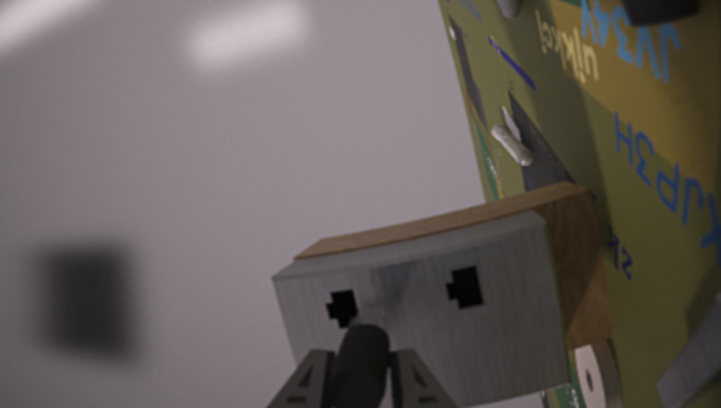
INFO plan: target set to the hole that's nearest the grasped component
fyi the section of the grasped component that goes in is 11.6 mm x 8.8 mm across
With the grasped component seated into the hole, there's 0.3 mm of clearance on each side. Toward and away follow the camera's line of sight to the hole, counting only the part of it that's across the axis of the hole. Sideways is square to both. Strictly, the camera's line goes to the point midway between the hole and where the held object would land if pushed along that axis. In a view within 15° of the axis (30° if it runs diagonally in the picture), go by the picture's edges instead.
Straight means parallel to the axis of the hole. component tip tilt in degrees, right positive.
-4
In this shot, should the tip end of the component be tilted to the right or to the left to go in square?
It should be tilted to the right.
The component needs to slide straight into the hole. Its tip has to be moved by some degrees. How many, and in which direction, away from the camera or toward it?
3 degrees, toward the camera.
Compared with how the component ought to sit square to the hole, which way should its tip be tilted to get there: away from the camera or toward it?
Toward it
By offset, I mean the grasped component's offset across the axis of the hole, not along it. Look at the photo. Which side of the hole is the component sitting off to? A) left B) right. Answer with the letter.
B
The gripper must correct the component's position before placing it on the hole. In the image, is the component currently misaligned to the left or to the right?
To the right
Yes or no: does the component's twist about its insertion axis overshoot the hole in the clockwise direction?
Yes
